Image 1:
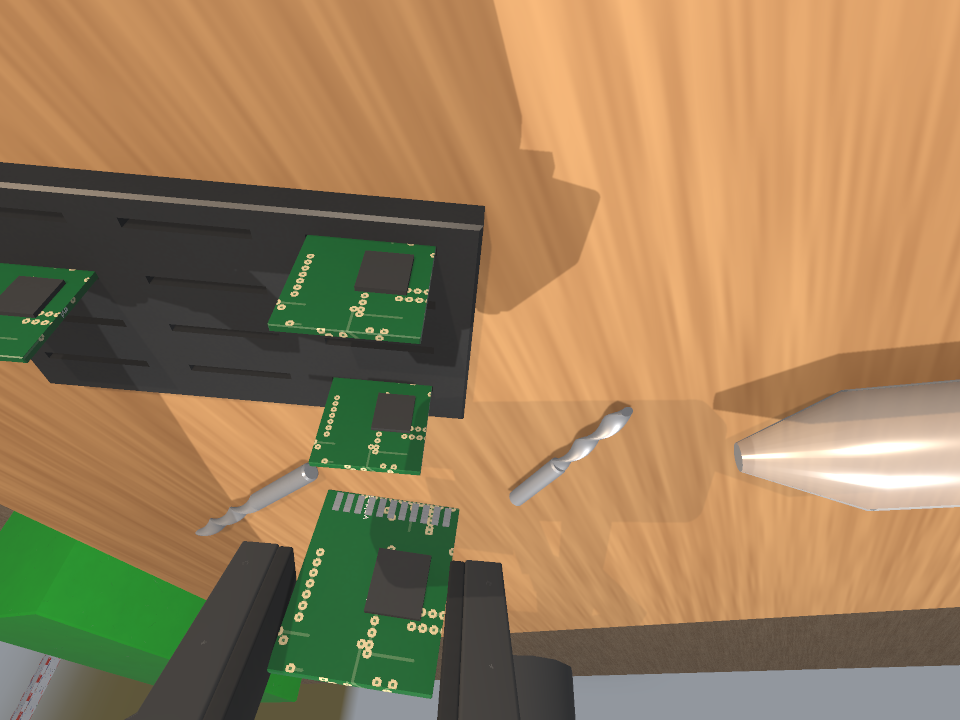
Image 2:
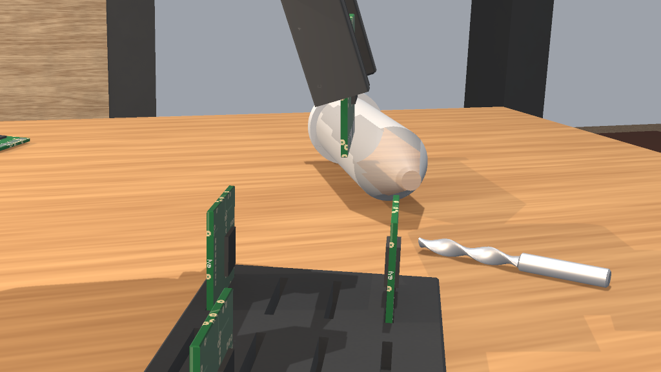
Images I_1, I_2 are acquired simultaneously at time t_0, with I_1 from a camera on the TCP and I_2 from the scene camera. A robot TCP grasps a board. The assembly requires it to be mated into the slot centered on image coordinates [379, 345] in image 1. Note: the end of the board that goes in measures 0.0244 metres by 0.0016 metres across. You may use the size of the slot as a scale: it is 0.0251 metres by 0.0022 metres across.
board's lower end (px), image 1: [394, 500]
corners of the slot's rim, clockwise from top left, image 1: [324, 337], [434, 347], [434, 354], [325, 344]
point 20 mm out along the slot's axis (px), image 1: [363, 416]
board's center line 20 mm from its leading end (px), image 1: [366, 613]
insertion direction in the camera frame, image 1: [0.06, -0.74, 0.67]
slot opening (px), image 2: [333, 298]
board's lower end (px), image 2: [348, 144]
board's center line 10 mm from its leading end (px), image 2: [348, 103]
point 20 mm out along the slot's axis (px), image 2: [336, 220]
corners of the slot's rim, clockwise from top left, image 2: [333, 280], [341, 281], [333, 319], [323, 318]
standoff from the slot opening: 37 mm
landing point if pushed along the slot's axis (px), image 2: [342, 286]
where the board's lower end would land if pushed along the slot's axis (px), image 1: [418, 353]
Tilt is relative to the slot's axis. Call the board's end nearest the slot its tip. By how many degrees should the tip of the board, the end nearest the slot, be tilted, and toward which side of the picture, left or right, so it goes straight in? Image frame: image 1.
4° to the left
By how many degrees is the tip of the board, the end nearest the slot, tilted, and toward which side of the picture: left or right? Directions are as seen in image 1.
4° to the right
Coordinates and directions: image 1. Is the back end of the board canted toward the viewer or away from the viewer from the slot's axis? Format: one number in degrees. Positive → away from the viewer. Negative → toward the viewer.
-2
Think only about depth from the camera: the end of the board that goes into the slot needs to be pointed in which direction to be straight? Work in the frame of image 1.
Toward the camera
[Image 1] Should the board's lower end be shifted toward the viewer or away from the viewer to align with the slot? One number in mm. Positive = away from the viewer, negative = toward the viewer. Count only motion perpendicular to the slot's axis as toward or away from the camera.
0
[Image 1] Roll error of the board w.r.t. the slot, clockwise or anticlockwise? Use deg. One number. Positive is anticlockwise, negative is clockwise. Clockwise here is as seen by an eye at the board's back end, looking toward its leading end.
0
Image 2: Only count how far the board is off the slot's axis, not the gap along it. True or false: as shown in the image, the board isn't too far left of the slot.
True
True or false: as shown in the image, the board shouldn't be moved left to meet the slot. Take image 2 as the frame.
False
